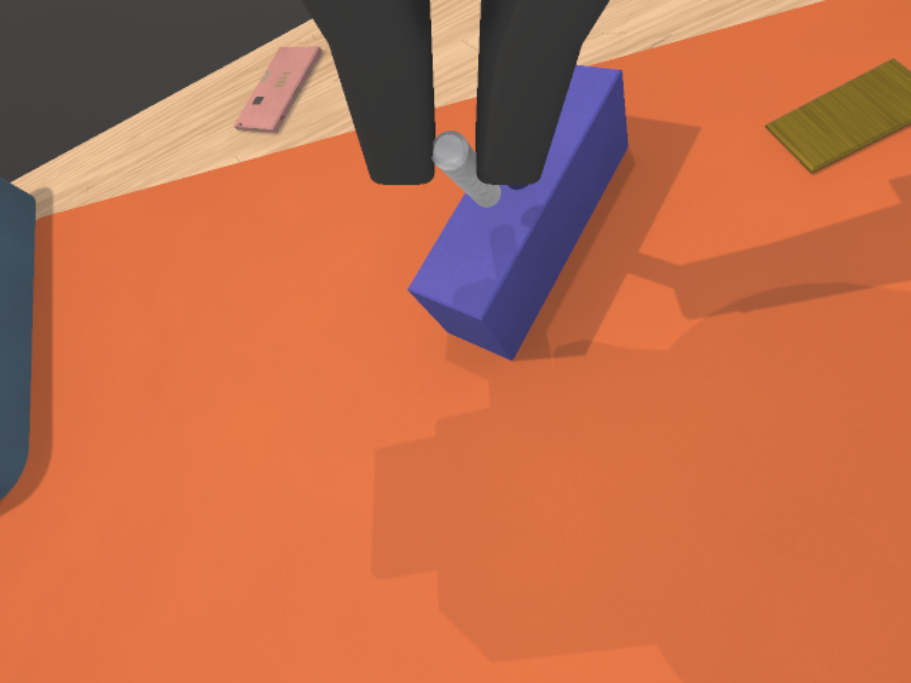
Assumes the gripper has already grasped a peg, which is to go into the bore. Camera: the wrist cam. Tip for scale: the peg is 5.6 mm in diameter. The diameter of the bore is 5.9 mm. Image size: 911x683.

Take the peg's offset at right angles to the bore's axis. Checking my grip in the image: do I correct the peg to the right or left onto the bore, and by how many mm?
Right, 7.4 mm
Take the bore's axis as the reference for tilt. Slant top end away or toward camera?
away
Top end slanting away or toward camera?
toward
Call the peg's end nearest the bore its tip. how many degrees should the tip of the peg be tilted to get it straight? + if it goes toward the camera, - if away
+27°
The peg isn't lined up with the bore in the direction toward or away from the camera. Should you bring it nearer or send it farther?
Farther
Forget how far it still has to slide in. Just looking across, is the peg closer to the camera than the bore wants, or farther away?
closer
